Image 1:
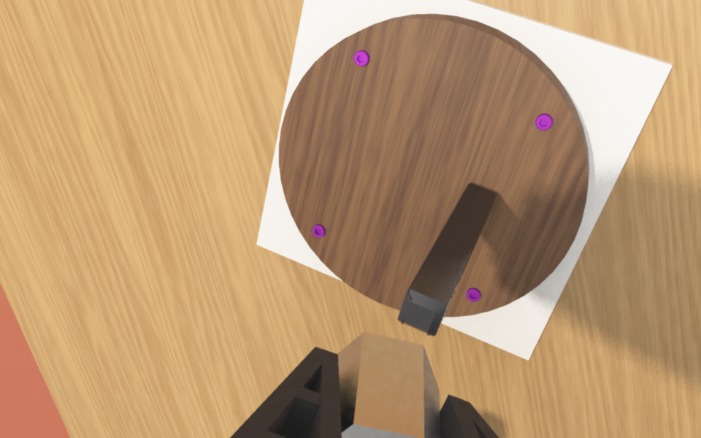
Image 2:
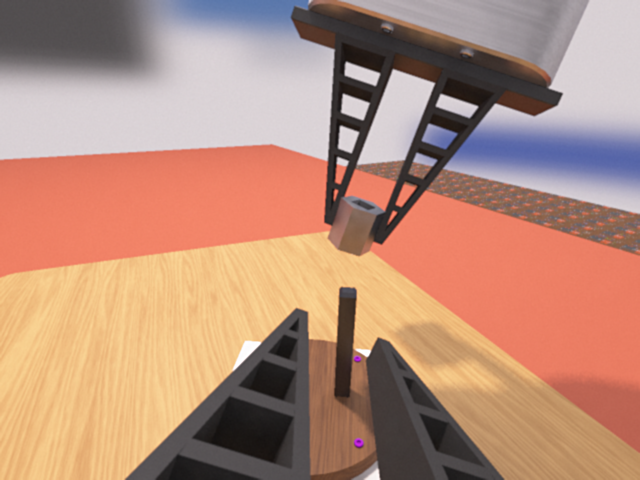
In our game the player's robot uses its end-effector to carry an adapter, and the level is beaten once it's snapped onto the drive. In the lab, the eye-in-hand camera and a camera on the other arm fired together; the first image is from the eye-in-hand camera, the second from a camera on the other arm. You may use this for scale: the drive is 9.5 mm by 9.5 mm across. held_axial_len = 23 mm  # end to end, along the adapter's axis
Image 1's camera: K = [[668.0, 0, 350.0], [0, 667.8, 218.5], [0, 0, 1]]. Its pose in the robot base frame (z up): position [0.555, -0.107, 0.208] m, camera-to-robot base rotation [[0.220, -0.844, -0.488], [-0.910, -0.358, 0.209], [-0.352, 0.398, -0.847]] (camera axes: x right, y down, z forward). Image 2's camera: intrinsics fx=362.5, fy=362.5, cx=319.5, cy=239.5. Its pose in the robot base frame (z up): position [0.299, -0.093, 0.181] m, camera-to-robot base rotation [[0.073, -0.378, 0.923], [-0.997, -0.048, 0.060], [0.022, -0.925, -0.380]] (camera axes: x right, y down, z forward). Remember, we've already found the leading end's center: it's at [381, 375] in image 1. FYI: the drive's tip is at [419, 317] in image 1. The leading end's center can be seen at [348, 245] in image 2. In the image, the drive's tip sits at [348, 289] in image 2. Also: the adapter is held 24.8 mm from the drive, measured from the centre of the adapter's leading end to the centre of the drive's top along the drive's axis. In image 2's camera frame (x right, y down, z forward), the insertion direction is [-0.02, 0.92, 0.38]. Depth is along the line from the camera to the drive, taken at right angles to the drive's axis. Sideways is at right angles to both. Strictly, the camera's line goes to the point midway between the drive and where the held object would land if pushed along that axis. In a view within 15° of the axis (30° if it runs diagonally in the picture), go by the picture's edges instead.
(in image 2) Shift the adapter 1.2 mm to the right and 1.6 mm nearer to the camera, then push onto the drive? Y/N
No. Tilt the adapter's tail end 16° to the left, pivoting on its leading end. Twist it 28° anticlockwise, as seen from its tail end. Then make that move, and push it straight on.
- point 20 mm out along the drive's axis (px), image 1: [393, 369]
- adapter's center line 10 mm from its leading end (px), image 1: [379, 414]
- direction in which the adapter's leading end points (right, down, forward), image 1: [0.09, -0.49, 0.87]
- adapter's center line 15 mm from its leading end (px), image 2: [358, 218]
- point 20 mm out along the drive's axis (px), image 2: [350, 255]
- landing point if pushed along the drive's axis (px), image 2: [345, 288]
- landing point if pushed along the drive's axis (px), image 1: [416, 309]
